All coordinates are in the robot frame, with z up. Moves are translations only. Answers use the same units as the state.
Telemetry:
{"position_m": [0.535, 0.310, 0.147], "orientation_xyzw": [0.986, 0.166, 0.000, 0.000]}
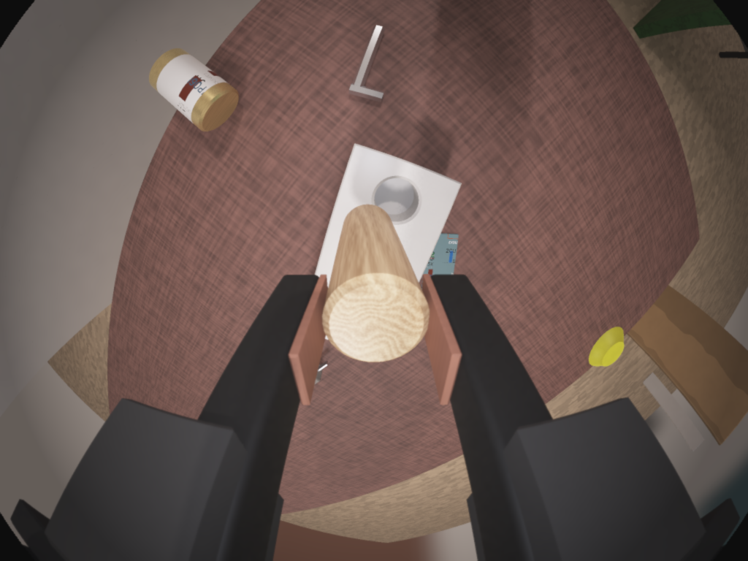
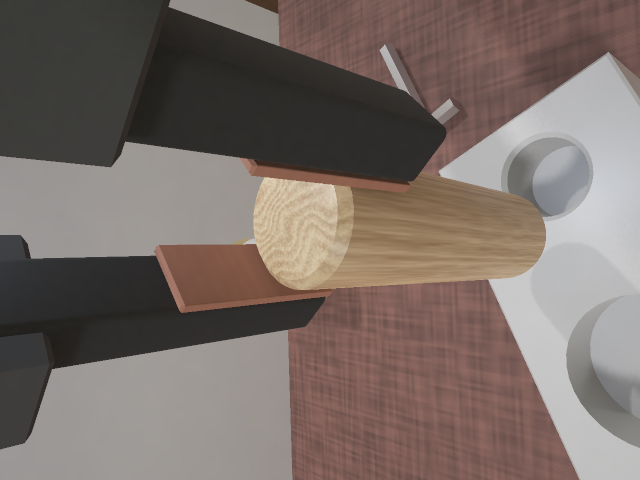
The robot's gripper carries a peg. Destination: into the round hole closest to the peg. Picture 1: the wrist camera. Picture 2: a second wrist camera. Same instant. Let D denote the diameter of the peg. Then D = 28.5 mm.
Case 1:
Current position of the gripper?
[0.535, 0.310, 0.147]
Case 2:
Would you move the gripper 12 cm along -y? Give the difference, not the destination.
[0.000, -0.120, 0.000]
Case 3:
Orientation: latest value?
[0.986, 0.166, 0.000, 0.000]
